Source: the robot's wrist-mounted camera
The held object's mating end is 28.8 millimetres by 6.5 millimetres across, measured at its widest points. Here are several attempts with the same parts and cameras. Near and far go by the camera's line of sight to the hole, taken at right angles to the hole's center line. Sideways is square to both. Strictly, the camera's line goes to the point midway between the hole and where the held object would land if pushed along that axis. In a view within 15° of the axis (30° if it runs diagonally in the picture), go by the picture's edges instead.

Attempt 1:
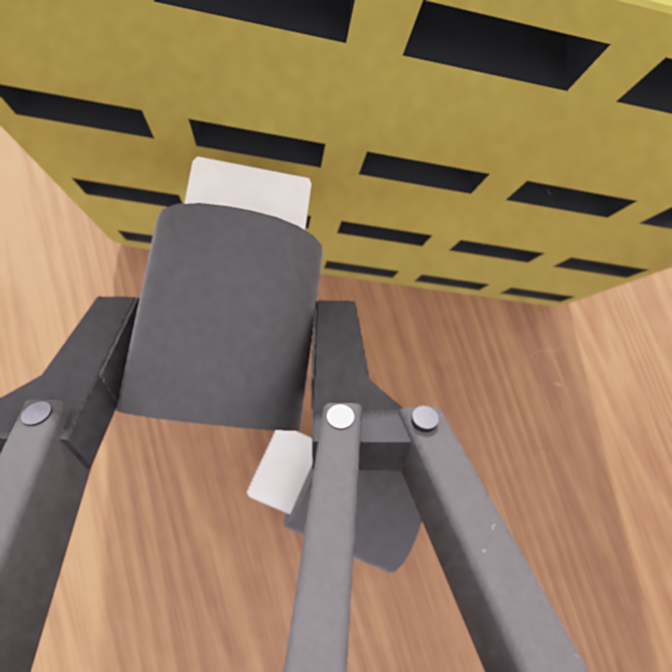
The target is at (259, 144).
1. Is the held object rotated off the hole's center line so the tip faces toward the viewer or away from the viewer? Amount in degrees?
0 deg
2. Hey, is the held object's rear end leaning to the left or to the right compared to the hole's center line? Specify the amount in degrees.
Left, 1 deg
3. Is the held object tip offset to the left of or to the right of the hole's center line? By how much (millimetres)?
0 mm
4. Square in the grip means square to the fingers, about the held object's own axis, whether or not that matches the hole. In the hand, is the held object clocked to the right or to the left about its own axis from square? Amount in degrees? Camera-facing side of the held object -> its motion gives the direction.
Right, 7 deg

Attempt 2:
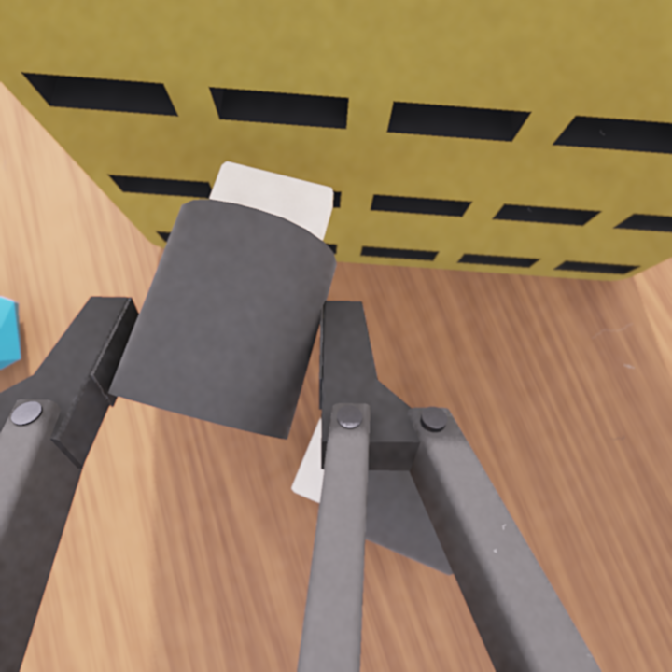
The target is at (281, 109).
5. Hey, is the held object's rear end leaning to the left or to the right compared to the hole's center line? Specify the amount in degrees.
Left, 11 deg
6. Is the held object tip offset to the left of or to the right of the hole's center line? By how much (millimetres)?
Right, 2 mm
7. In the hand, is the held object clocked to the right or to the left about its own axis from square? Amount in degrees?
0 deg

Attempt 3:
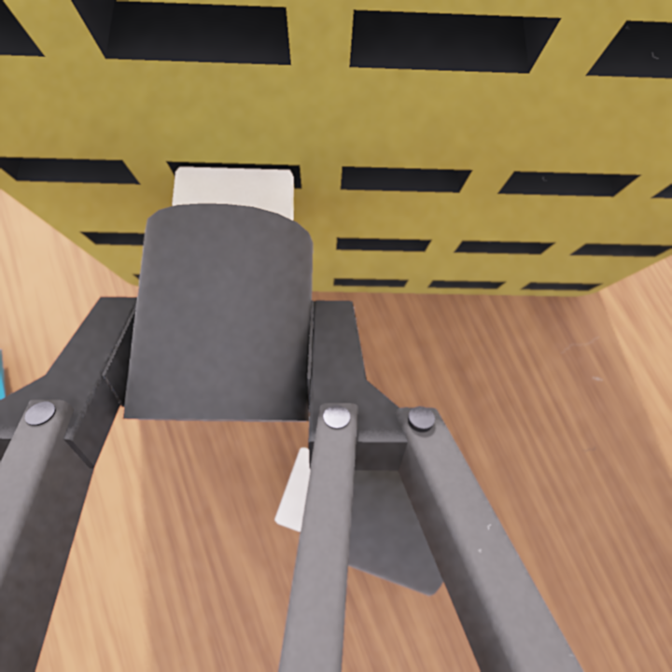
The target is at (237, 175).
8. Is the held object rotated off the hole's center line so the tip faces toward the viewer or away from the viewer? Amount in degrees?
0 deg
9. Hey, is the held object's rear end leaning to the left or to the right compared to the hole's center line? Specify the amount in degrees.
0 deg
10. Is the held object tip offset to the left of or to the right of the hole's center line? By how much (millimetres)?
0 mm
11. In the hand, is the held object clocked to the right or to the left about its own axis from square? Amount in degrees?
0 deg

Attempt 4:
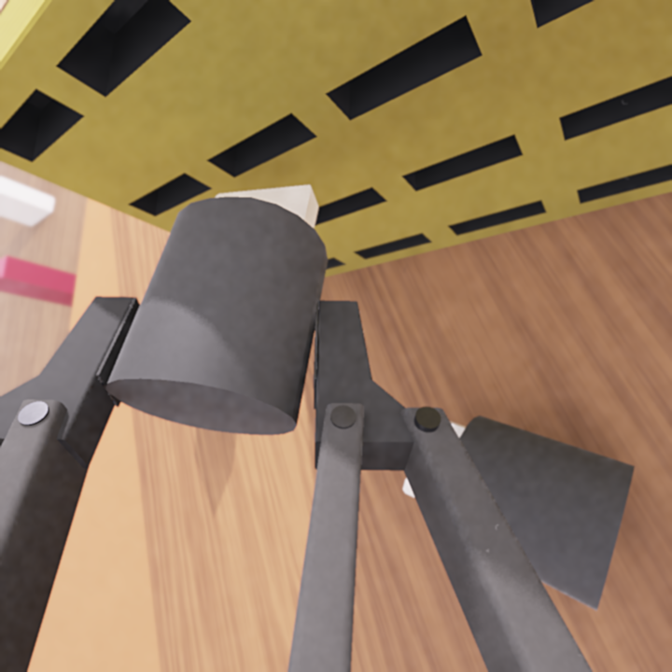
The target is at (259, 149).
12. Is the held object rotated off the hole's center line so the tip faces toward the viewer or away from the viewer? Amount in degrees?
Away, 13 deg
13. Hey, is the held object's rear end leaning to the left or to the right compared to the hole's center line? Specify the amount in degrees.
Left, 10 deg
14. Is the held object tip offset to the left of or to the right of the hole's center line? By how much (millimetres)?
Right, 3 mm
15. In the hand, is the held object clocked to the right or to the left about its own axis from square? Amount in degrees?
Left, 16 deg

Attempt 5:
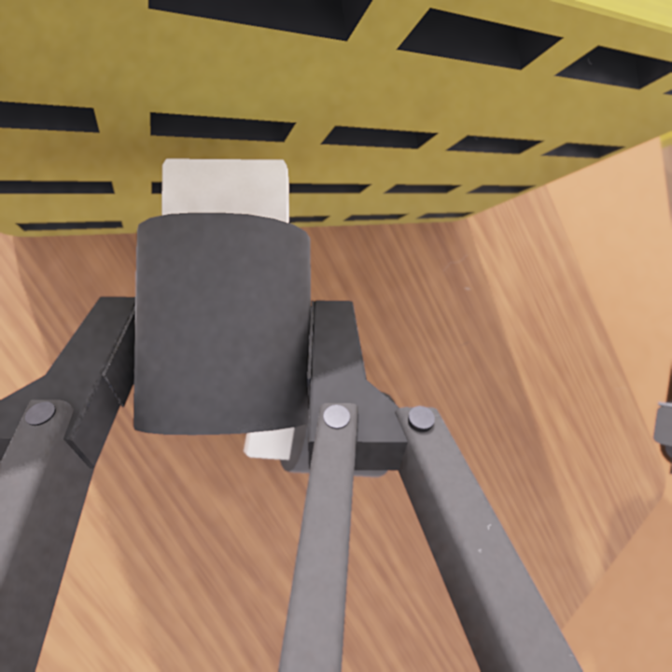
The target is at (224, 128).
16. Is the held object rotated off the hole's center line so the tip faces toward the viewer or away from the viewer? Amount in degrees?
Away, 4 deg
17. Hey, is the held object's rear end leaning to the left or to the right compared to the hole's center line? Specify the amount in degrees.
Left, 8 deg
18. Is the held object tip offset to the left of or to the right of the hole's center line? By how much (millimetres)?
Left, 1 mm
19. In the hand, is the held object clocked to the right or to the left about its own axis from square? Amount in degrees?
Right, 1 deg

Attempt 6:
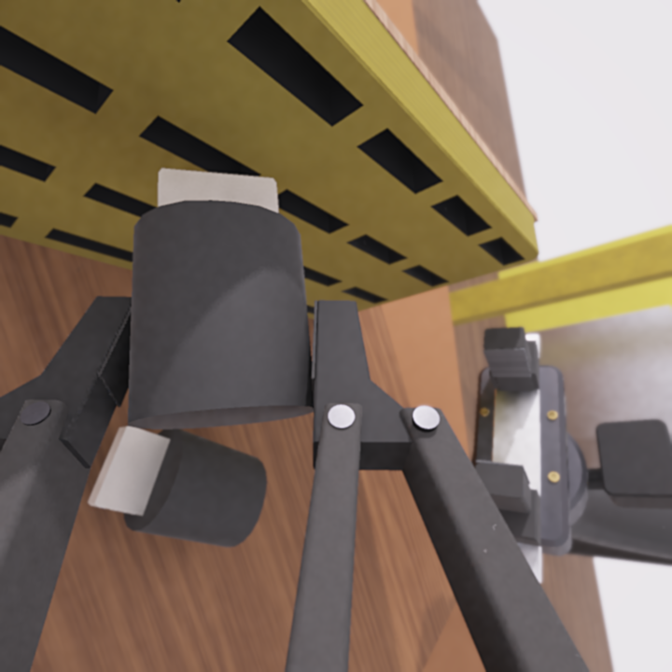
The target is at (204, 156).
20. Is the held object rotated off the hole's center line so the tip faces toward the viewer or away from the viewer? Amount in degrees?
Away, 3 deg
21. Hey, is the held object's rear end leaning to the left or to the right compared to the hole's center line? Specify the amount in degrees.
Right, 3 deg
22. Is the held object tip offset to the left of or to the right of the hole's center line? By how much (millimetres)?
Right, 4 mm
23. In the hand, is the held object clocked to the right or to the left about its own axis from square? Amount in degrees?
Right, 14 deg

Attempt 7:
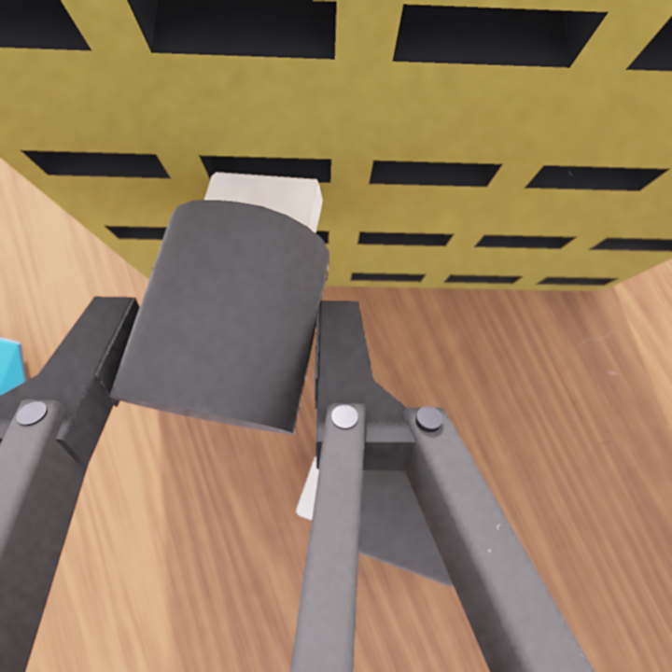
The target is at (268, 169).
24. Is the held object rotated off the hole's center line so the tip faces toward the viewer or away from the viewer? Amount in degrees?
Away, 3 deg
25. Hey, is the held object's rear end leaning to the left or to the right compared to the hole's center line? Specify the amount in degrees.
Left, 10 deg
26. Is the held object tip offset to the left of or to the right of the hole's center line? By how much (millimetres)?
0 mm
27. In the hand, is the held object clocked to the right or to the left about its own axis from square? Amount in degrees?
Left, 9 deg

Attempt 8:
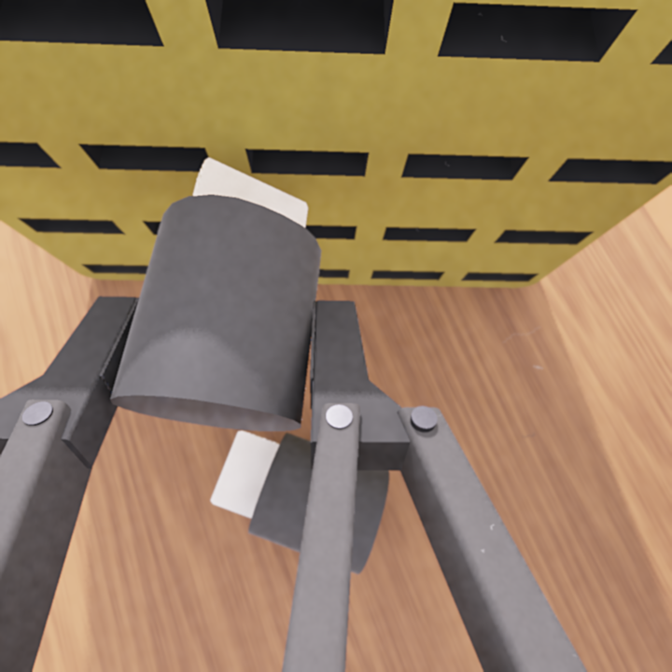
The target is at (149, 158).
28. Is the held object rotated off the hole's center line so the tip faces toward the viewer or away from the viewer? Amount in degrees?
Away, 5 deg
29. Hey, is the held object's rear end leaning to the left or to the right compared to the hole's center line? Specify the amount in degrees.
Left, 7 deg
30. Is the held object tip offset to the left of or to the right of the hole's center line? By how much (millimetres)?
Right, 28 mm
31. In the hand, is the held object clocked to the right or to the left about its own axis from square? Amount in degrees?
Right, 30 deg
